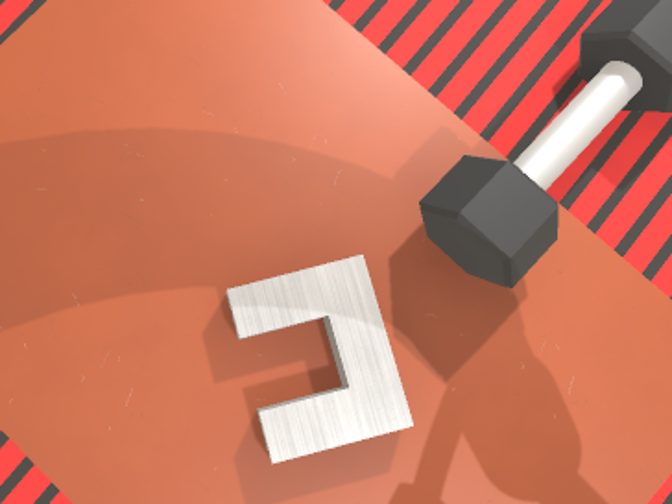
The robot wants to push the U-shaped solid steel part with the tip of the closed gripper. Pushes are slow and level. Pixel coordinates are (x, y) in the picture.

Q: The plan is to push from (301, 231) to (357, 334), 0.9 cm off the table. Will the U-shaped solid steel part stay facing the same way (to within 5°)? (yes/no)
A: no
